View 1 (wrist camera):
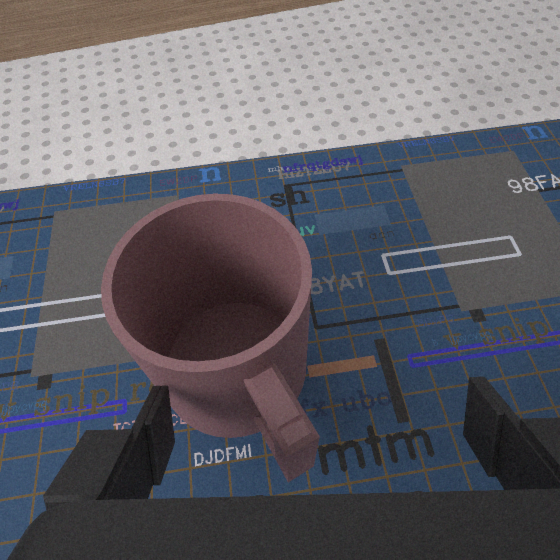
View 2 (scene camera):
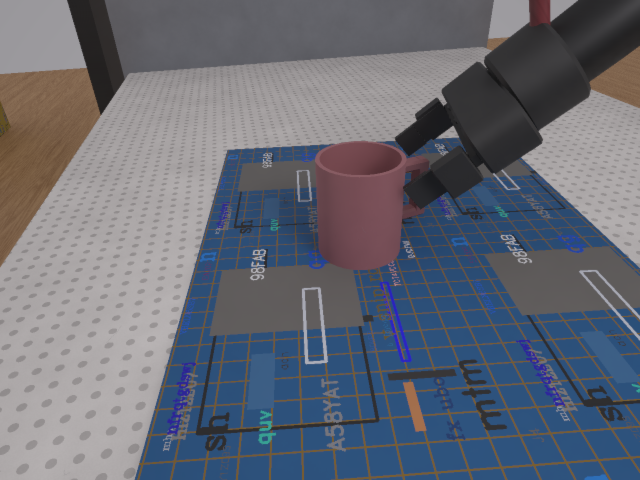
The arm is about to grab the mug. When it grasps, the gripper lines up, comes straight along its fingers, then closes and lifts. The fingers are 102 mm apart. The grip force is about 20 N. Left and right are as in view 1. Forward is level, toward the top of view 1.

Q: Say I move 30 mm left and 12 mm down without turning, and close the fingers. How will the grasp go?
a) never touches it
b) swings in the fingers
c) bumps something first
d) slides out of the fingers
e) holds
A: e

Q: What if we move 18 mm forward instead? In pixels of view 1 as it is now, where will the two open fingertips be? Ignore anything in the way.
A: (178, 365) and (454, 357)

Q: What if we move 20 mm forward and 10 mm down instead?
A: (184, 369) and (445, 361)

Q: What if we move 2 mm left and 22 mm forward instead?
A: (174, 356) and (448, 348)

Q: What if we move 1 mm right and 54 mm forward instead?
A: (191, 282) and (439, 274)

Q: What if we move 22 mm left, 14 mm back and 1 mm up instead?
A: (99, 455) and (407, 447)
